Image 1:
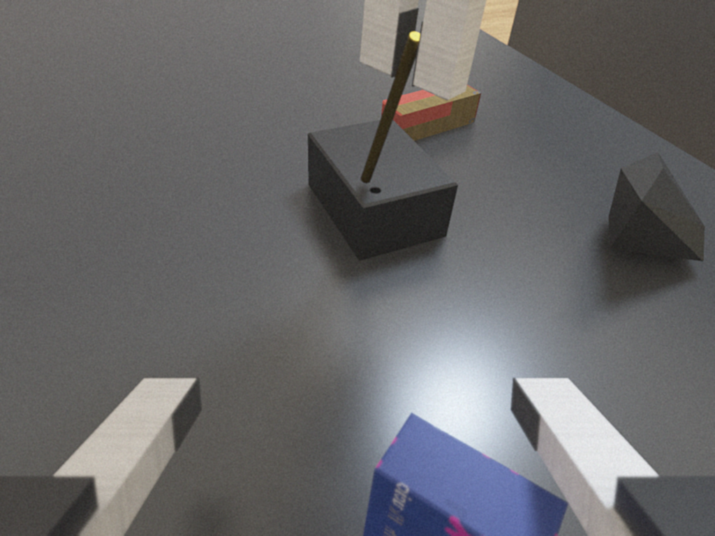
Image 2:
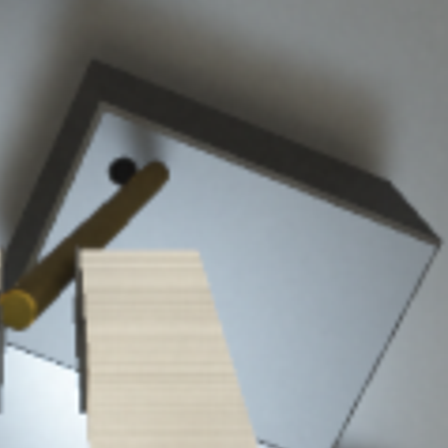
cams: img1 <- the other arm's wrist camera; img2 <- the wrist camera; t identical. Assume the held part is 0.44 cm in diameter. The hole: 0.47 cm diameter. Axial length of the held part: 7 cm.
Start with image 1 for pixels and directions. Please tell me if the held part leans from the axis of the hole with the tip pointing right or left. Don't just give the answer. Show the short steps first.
Tip at x=365, y=179
50 mm back along its center line: x=398, y=87
If it were straight, that would be at x=374, y=59
The difference has a component of 25.3 px right
At about 2.95 px/mm, that's 25.3 / 2.95 = 8.6 mm
Its tail end leans asin(8.6 / 50) = 10° that way, so its tip points left
So: left
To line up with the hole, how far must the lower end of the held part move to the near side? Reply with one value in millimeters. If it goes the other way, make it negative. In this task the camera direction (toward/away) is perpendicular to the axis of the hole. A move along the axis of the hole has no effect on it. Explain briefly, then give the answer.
Image 1: tip at x=365, y=179, hole at x=375, y=190
Image 2: tip at x=156, y=173, hole at x=123, y=171
Let g be the gap along the axis, d the offset away from image 1's camera, and s the offset to the right in image 1
s ≈ -4.5 mm
In image 1 it looks 3.9 mm out along the axis: 0.82 g + 0.58 d + 0.01 s = 3.9
In image 2 it looks 1.4 mm out along the axis: 0.34 g + 0.85 d + 0.4 s = 1.4
Solving: g = 3.0 mm, d = 2.6 mm
So: 2.6
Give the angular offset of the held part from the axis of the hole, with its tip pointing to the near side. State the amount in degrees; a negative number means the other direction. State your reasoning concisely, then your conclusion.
If it were straight, the held part would be seen about 56° from end-on
It's seen about 40° from end-on
Its tail end leans 56 - 40 = 16° to the near side, so its tip points to the far side
So: -16
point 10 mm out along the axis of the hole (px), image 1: x=377, y=169
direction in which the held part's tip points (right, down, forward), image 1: [-0.20, 0.46, 0.86]
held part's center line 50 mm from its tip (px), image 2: x=69, y=259
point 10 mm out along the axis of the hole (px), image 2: x=128, y=193
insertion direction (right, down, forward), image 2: [-0.01, -0.20, 0.98]
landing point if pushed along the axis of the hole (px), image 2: x=154, y=167
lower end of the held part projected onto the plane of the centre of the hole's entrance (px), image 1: x=365, y=185
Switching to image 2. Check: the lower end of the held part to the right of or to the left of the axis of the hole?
right
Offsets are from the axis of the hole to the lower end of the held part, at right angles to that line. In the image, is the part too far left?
No
